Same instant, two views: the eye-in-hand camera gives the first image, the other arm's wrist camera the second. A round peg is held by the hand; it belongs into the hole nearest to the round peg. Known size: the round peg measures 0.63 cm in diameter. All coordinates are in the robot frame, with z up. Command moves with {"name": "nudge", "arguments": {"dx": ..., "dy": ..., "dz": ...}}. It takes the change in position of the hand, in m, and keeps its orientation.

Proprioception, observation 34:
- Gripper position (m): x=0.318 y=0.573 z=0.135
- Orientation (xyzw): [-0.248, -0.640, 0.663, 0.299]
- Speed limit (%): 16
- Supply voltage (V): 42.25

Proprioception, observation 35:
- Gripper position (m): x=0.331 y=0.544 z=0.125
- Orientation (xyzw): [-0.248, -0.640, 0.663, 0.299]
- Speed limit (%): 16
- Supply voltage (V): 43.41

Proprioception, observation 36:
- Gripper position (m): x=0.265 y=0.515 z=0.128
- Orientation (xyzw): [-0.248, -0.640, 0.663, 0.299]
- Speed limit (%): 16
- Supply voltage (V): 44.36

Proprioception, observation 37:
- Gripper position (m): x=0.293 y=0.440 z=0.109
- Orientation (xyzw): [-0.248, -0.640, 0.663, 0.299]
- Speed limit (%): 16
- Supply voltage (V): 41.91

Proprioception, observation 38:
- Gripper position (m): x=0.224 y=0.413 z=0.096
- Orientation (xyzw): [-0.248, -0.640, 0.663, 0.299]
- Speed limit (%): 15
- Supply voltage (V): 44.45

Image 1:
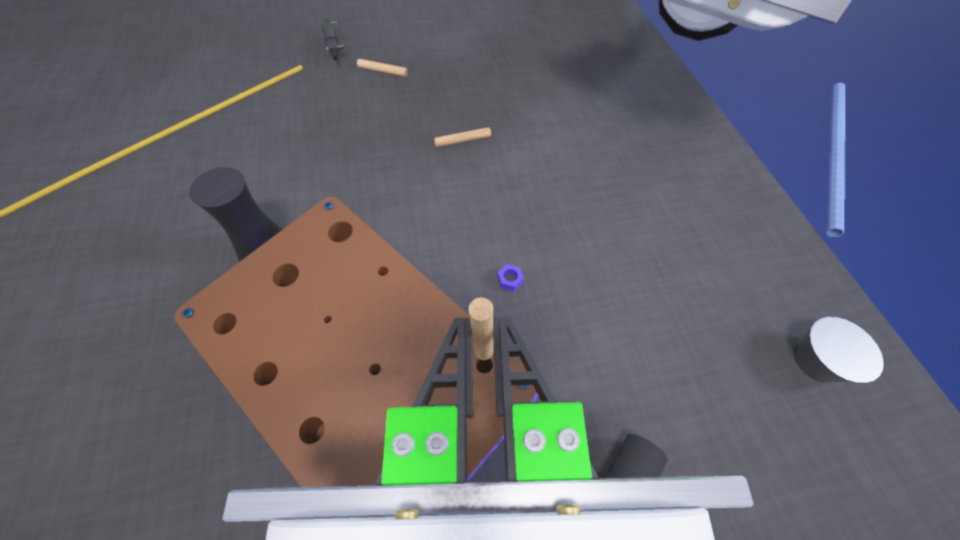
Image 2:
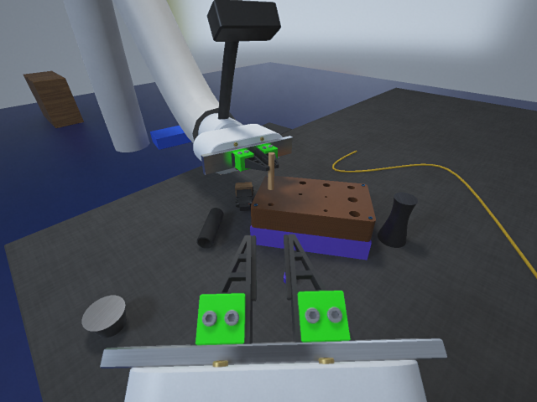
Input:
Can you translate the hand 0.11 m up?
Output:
{"name": "nudge", "arguments": {"dx": 0.000, "dy": 0.000, "dz": 0.110}}
